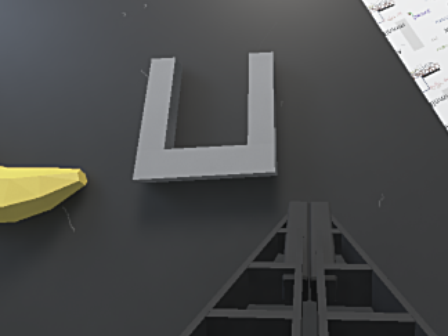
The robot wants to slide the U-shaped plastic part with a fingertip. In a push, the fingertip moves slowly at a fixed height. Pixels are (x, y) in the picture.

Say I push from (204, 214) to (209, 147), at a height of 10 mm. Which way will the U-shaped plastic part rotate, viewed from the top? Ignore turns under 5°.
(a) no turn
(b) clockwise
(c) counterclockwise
a
